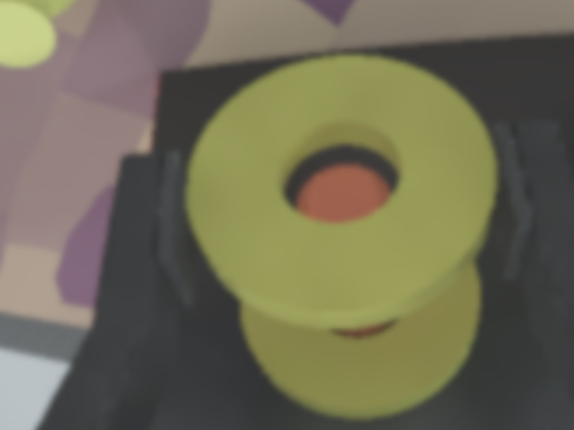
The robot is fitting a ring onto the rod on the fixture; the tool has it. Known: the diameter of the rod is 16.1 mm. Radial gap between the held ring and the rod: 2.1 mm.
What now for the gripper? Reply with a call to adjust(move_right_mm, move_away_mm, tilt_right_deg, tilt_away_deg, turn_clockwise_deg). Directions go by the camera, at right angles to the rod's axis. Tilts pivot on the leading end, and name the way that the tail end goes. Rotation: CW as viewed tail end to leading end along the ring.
adjust(0.0, -0.3, 0, 0, 0)
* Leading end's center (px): (342, 191)
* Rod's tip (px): (343, 197)
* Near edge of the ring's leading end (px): (364, 327)
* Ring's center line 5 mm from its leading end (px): (339, 174)
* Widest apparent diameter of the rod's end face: 71 px
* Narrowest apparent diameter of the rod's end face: 59 px
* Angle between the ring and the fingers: 89.8 degrees
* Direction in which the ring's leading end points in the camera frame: [0.03, 0.51, 0.86]
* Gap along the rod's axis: 1.2 mm
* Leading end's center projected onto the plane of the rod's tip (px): (343, 195)
